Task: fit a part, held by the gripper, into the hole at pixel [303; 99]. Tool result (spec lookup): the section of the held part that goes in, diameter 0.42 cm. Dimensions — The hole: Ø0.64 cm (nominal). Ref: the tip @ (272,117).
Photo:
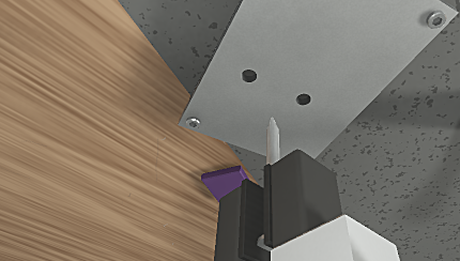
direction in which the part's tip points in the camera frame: [0.00, -0.73, 0.68]
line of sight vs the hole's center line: 40.8 deg
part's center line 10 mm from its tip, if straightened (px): (272,138)
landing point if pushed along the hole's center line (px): (270,69)
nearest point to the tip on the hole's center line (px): (309,148)
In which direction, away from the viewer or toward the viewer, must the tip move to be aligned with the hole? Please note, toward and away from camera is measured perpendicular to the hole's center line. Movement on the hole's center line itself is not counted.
away
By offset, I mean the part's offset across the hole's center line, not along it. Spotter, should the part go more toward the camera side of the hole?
No
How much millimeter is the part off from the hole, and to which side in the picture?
12.4 mm to the left
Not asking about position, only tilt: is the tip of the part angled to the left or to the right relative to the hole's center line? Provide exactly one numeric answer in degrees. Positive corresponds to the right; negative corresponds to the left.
0.2
